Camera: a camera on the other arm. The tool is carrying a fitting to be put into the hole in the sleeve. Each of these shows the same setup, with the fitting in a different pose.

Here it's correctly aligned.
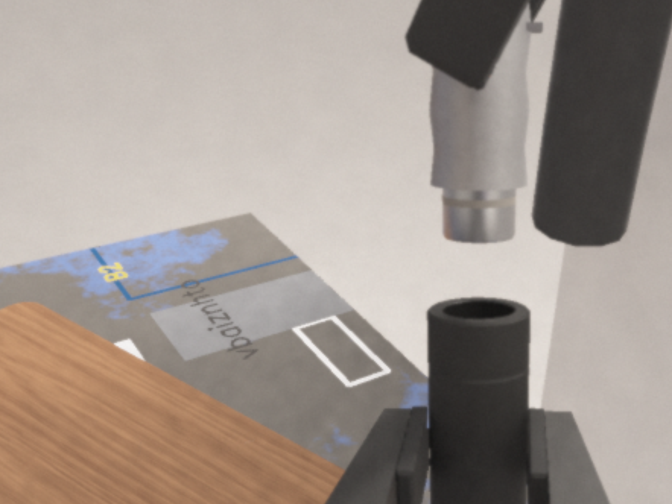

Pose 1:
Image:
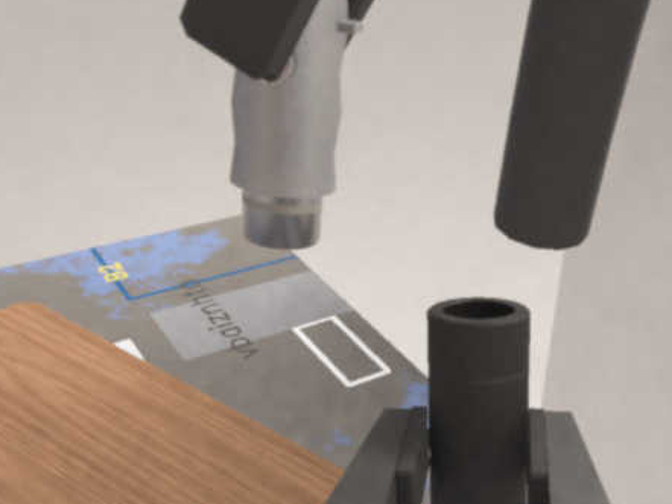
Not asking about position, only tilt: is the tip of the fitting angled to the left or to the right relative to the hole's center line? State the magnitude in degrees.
left, 7 degrees
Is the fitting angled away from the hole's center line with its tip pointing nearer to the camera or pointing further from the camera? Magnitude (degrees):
further, 7 degrees
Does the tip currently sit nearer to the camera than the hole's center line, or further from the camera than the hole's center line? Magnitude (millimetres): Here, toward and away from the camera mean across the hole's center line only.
nearer, 4.1 mm
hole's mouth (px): x=478, y=309
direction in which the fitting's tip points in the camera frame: [-0.14, 0.89, 0.43]

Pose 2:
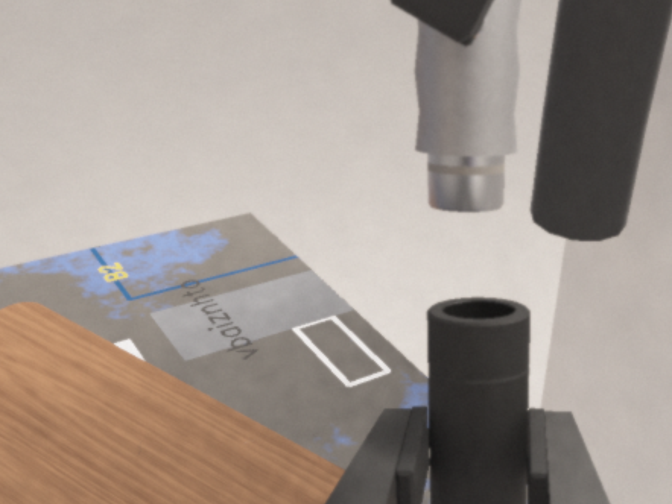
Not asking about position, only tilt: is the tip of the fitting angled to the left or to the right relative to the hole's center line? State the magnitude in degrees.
left, 1 degree
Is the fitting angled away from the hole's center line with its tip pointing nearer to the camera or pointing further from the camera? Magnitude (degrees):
further, 1 degree
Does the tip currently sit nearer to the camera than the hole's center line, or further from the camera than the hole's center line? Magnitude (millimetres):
nearer, 4.2 mm
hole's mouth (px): x=478, y=309
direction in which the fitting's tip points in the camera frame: [-0.02, 0.94, 0.35]

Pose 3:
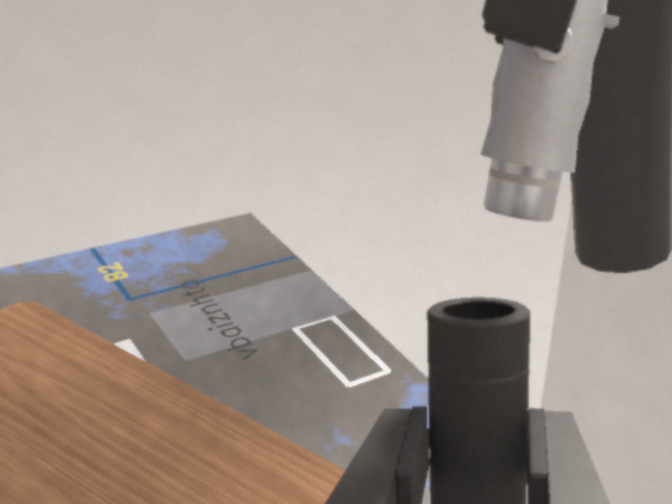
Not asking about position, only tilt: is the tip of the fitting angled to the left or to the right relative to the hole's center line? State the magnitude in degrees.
left, 10 degrees
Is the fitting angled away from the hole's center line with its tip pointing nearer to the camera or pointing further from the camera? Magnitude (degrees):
nearer, 1 degree
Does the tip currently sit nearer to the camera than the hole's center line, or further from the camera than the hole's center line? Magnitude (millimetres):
further, 4.0 mm
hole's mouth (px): x=478, y=309
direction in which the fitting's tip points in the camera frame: [-0.18, 0.94, 0.31]

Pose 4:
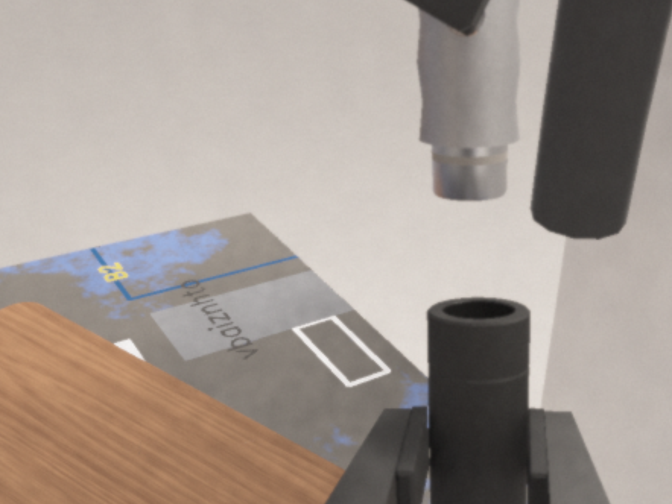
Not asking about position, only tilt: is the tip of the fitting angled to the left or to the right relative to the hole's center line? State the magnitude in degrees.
0 degrees
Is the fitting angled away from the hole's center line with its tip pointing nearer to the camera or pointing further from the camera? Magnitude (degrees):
further, 5 degrees
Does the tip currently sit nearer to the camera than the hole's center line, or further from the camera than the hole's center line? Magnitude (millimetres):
nearer, 0.8 mm
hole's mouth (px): x=478, y=309
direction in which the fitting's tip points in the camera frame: [0.00, 0.91, 0.42]

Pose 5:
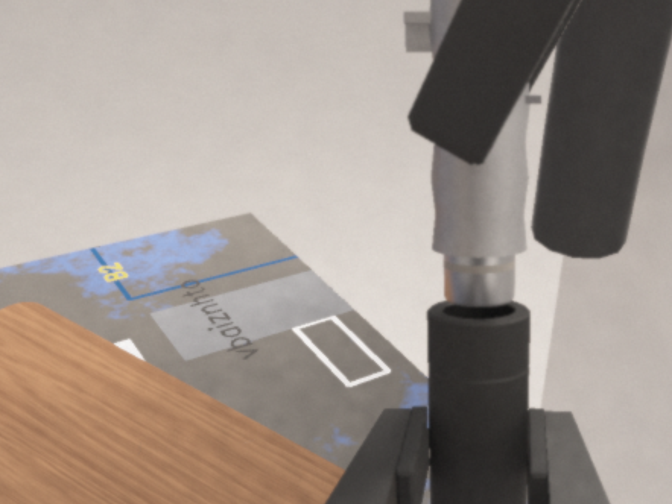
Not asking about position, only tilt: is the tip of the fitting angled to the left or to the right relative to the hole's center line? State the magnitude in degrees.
0 degrees
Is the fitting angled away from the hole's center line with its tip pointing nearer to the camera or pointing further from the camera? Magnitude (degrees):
0 degrees
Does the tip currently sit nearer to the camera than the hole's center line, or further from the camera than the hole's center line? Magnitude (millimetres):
0.0 mm
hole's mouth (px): x=478, y=309
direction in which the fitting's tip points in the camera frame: [0.00, 0.94, 0.33]

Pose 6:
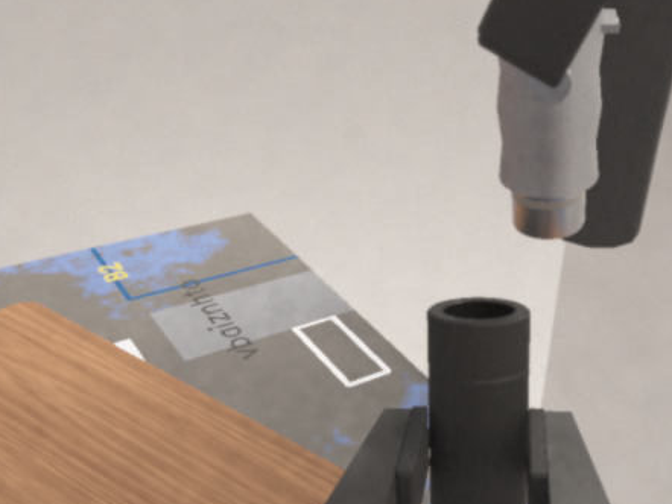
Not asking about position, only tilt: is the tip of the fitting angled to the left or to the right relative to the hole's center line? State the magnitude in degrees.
right, 2 degrees
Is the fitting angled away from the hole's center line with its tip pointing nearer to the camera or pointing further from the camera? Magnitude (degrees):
further, 20 degrees
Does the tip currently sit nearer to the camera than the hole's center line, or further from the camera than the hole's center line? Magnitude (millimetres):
further, 2.0 mm
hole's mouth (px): x=478, y=309
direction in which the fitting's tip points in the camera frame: [0.04, 0.77, 0.63]

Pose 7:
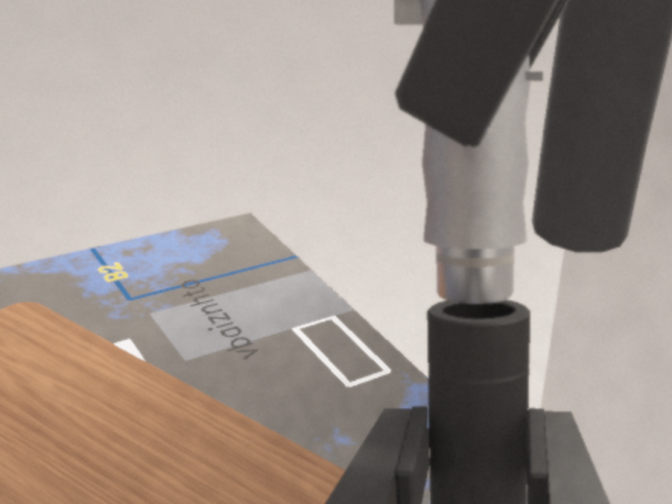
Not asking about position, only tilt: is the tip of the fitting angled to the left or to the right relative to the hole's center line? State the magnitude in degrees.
0 degrees
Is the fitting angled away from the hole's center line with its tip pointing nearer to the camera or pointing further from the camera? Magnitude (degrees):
nearer, 1 degree
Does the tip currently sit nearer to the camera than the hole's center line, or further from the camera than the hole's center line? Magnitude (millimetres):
nearer, 10.2 mm
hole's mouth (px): x=478, y=309
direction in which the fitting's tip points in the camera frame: [0.00, 0.95, 0.32]
